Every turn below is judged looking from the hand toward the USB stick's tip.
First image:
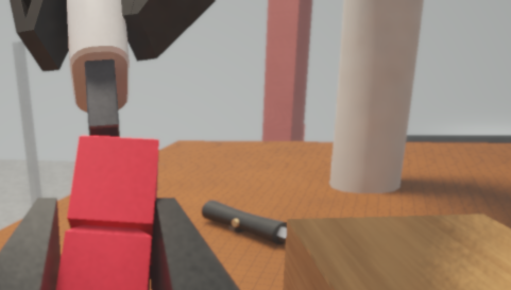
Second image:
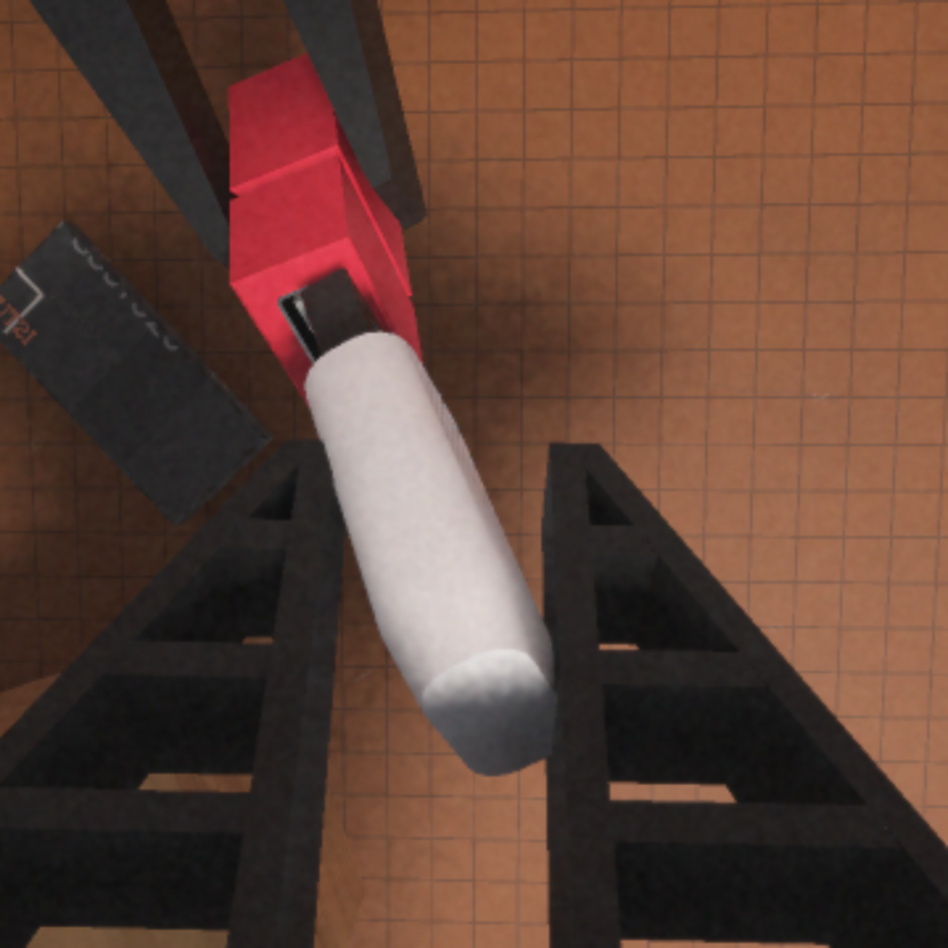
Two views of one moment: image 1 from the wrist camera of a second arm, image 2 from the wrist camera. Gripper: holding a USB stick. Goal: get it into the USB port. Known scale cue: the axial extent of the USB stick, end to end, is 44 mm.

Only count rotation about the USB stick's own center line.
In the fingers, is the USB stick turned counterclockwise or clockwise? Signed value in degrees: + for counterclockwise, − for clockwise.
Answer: 24
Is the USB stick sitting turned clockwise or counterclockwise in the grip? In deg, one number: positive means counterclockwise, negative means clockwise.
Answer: 24
